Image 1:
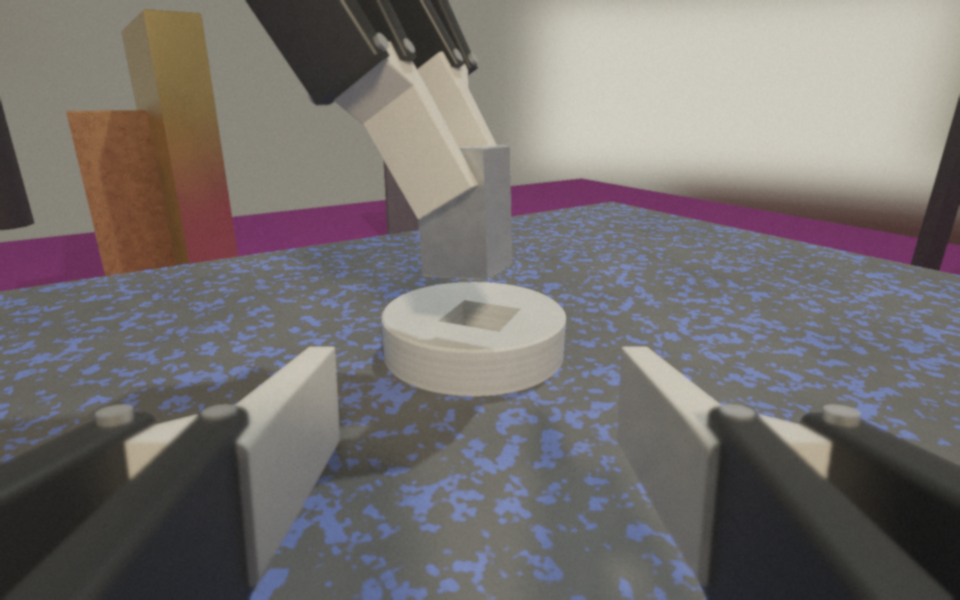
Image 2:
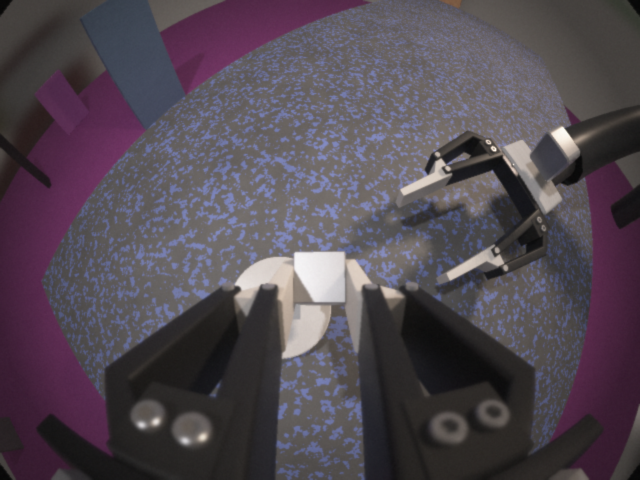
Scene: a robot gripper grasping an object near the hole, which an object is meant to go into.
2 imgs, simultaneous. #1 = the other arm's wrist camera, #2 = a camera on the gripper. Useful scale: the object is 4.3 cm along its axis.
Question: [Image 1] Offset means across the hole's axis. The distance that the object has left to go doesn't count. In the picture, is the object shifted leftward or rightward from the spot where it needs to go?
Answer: It's shifted leftward.
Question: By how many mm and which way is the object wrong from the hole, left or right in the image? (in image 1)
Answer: 4.8 mm left
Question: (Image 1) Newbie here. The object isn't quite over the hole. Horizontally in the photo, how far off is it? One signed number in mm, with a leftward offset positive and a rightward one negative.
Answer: +4.8 mm
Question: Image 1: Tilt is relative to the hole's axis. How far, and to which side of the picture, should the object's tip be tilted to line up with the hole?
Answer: 2° to the left
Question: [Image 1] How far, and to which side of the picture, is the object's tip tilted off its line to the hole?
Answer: 2° to the right
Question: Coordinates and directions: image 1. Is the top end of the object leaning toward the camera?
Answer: No
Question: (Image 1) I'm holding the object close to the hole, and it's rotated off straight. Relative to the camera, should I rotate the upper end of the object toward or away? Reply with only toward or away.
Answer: toward
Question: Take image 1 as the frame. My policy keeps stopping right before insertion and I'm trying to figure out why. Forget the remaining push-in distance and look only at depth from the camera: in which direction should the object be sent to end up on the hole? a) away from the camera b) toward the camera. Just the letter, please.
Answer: a
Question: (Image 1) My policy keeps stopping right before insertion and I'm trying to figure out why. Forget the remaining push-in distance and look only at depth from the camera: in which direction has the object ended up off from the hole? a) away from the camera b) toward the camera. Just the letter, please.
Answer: b
